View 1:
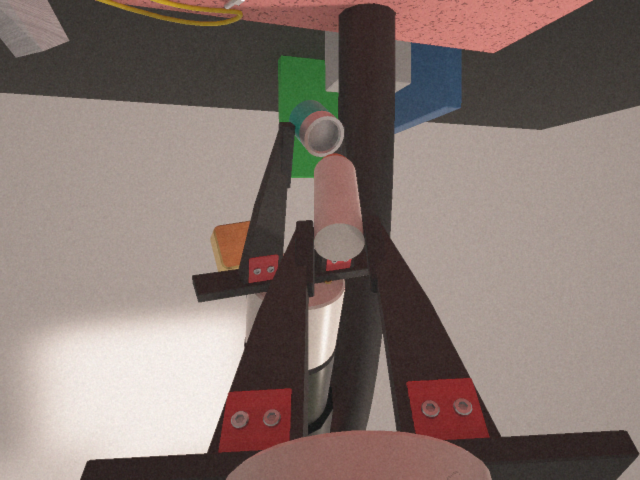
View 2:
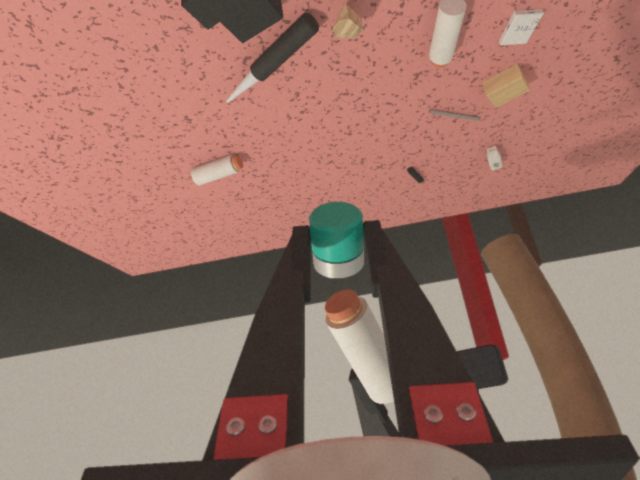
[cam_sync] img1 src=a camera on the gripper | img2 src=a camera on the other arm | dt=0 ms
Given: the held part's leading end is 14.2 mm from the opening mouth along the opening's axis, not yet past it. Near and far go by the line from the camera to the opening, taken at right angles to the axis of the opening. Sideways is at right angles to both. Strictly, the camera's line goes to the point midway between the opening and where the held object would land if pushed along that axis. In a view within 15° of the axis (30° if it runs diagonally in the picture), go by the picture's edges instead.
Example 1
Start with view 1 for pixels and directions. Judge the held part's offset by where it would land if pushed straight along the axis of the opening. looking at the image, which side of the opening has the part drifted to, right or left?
left
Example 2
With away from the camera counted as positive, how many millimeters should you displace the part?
-6.7 mm
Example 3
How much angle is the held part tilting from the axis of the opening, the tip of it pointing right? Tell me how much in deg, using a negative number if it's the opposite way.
19
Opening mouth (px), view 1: (324, 137)
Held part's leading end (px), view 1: (334, 166)
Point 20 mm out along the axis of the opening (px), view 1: (341, 154)
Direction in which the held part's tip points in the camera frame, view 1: [-0.03, -0.66, 0.75]
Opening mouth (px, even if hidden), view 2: (338, 261)
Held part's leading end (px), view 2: (340, 301)
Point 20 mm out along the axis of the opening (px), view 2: (341, 296)
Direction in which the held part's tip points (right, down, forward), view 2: [-0.42, -0.80, -0.43]
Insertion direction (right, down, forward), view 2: [-0.07, -0.82, -0.57]
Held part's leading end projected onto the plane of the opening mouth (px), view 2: (338, 275)
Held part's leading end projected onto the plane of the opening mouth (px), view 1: (322, 153)
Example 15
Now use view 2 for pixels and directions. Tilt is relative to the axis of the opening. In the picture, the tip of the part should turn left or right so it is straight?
right
